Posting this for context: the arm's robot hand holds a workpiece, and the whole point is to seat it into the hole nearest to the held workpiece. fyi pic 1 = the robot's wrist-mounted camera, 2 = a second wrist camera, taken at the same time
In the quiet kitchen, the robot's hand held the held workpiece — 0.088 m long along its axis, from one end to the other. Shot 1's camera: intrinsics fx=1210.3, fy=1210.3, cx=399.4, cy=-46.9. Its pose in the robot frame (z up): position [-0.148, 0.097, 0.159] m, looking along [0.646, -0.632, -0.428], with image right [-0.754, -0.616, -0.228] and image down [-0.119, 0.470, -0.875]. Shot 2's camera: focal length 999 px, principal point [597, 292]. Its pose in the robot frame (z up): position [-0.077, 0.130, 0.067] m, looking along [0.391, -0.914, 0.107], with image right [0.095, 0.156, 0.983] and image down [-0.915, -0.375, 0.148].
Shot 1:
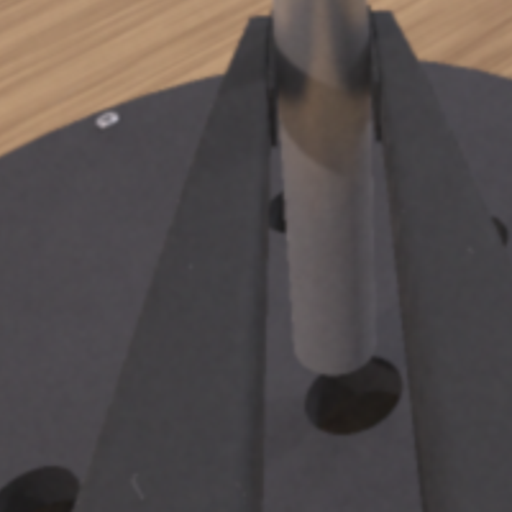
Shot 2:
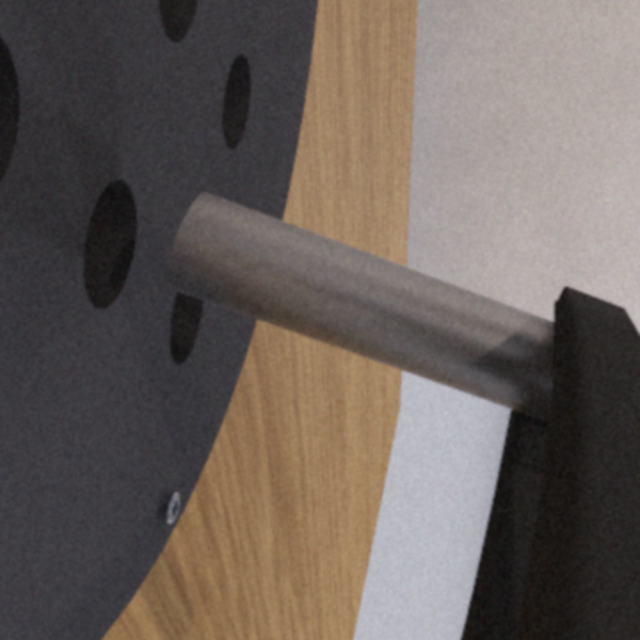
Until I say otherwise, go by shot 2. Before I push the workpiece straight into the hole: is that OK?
No. Tilt the workpiece's back end 12° up in the image and 4° toward the camera, pivoting on its tip. Shift the workpiece 1.9 mm down in the image and 2.5 mm toward the camera. Then push it straight in.
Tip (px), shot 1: [335, 344]
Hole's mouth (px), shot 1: [353, 394]
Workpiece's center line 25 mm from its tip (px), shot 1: [329, 211]
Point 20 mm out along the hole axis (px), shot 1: [320, 295]
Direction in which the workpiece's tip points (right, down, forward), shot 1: [0.01, 0.90, 0.44]
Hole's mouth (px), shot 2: [111, 244]
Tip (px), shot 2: [187, 239]
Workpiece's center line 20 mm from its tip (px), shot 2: [345, 297]
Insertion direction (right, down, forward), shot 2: [-0.98, -0.15, -0.11]
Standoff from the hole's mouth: 7.7 mm
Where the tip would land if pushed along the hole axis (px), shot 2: [122, 230]
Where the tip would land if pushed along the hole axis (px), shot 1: [347, 380]
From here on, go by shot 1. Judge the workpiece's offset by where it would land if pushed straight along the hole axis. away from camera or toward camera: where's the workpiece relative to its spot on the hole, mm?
away from camera, 3.1 mm
